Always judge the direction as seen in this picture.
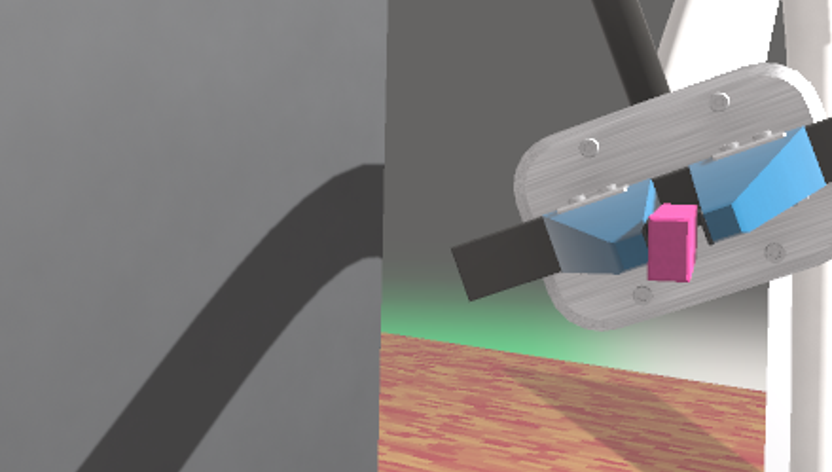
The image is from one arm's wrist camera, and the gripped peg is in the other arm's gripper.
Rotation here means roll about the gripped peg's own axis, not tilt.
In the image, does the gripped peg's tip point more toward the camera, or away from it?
toward

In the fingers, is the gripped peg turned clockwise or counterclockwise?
clockwise

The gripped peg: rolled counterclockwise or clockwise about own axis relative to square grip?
clockwise
